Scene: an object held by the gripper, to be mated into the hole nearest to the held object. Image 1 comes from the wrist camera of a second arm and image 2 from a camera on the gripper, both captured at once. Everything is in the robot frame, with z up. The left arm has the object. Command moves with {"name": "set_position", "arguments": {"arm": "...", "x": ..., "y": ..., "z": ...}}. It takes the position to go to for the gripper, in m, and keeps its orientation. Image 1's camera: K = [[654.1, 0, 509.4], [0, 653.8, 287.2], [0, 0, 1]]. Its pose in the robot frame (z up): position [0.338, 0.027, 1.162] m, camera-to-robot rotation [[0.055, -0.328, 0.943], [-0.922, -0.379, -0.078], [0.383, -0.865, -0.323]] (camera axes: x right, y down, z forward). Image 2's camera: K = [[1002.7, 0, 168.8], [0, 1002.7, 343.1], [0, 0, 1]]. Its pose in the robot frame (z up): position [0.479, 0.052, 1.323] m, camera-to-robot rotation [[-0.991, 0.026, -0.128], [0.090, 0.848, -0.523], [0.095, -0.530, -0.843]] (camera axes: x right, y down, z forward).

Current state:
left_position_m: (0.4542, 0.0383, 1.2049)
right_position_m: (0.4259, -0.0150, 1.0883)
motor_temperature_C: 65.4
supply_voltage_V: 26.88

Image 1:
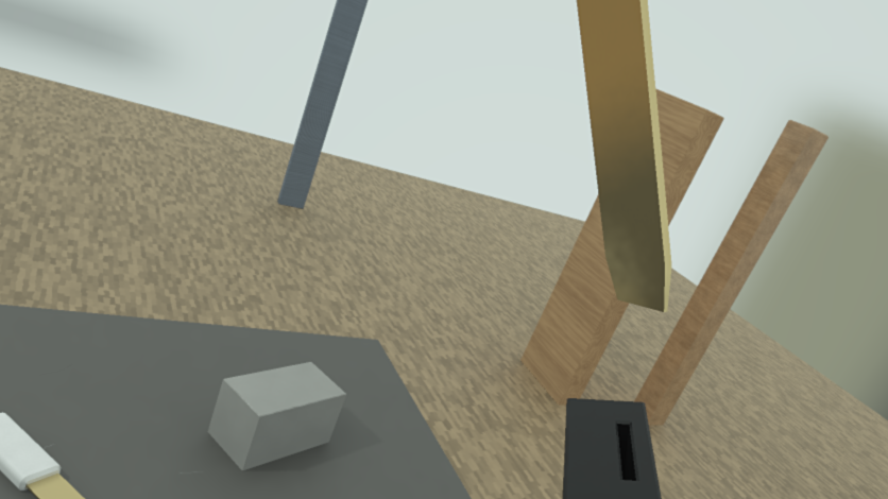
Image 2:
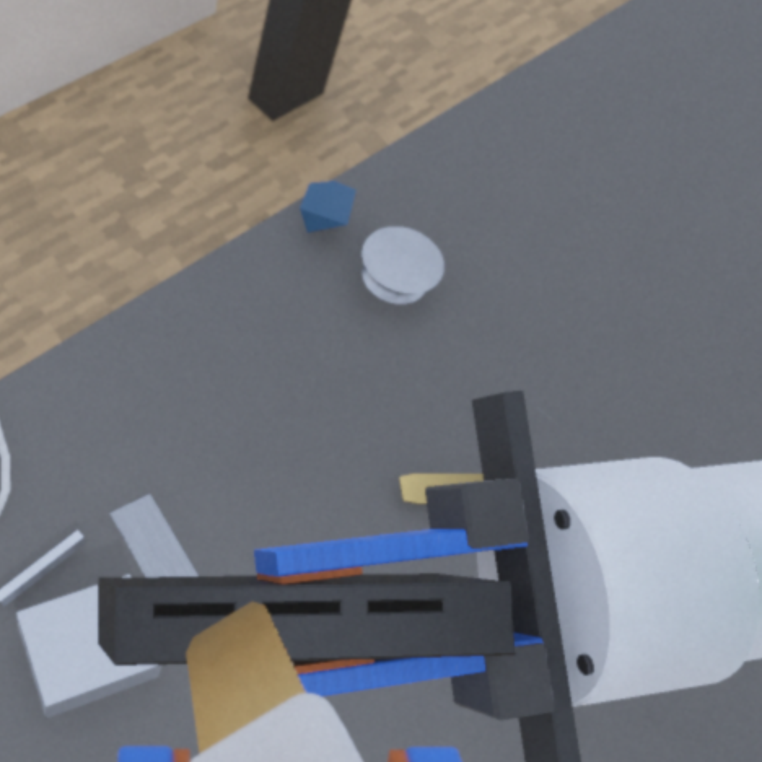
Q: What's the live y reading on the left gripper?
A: 0.0383 m
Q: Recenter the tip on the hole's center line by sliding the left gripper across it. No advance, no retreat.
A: {"name": "set_position", "arguments": {"arm": "left", "x": 0.4542, "y": 0.0387, "z": 1.2047}}
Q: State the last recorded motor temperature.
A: 65.4 C
